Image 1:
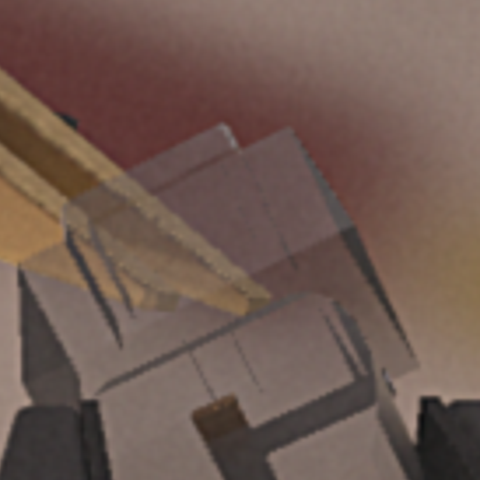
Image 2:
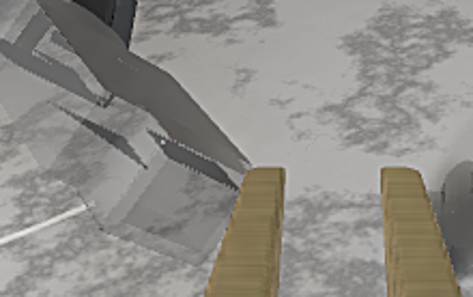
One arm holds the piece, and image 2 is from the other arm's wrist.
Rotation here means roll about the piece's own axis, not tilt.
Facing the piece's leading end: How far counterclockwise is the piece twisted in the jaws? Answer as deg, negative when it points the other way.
-27
